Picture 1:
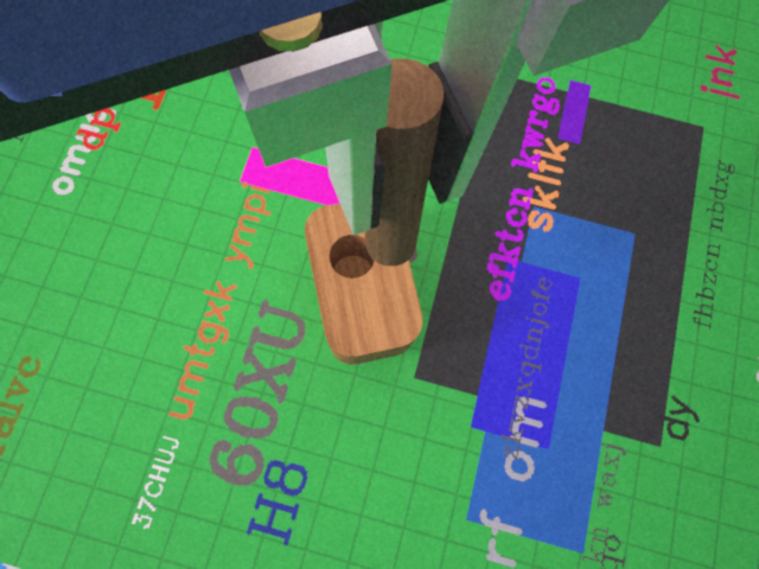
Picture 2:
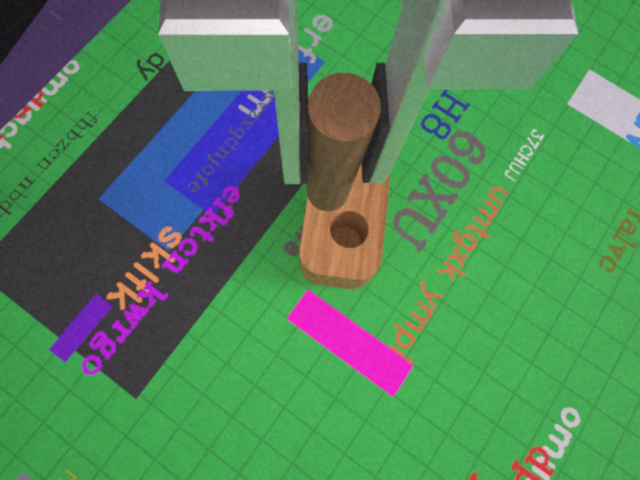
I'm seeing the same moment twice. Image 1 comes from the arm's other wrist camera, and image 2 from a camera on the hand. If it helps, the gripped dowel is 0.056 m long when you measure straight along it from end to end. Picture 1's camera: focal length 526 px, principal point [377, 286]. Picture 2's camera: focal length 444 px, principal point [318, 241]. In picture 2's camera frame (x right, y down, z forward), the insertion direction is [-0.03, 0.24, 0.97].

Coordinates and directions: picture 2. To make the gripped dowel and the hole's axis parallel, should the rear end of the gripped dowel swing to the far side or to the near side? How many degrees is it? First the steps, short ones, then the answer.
If it were straight, the gripped dowel would be seen about 21° from end-on
It's seen about 15° from end-on
Its rear end leans 21 - 15 = 6° to the near side, so its tip points to the far side
Answer: far side, 6°
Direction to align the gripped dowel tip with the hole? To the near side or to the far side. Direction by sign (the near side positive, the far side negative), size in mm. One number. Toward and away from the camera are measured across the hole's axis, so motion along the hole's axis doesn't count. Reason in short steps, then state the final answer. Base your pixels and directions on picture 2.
Picture 2: tip at [327, 190], hole at [349, 229]
Picture 1: tip at [391, 242], hole at [352, 256]
Let g be the gap along the axis, d the offset away from picture 2's camera, and s the offset to the right in picture 2
s ≈ -9.7 mm
In picture 2 it looks 8.5 mm out along the axis: 0.28 g + 0.95 d + 0.11 s = 8.5
In picture 1 it looks 2.9 mm out along the axis: 0.29 g - 0.95 d - 0.04 s = 2.9
Solving: g = 21.2 mm, d = 3.8 mm
Answer: 3.8
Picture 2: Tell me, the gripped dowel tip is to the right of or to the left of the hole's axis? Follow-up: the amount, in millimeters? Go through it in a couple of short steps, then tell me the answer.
Tip at [327, 190], hole at [349, 229]
Gap along the axis ≈ 20.9 mm
Pushed straight in, it lands at [324, 211]
Its miss has a component of 28.4 px left
Scale that way ≈ 2.92 px/mm
Offset = 28.4 / 2.92 = 9.7 mm
Answer: left, 9.7 mm
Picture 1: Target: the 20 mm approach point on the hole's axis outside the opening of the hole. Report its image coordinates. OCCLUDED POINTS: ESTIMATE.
[351, 232]
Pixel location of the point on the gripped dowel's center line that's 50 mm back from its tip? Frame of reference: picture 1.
[399, 116]
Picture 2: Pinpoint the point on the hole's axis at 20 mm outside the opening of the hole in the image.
[356, 211]
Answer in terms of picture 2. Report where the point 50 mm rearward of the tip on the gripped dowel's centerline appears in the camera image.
[341, 120]
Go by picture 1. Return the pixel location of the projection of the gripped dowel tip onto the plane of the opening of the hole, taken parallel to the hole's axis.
[386, 266]
